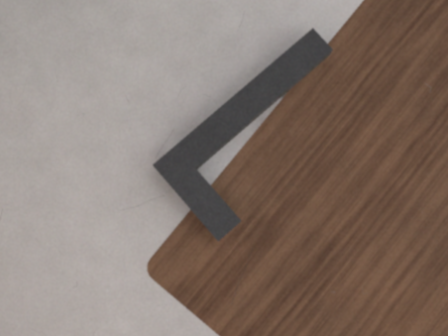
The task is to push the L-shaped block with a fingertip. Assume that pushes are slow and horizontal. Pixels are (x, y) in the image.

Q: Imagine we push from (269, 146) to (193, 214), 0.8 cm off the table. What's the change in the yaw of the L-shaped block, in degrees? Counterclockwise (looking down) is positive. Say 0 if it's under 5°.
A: -7
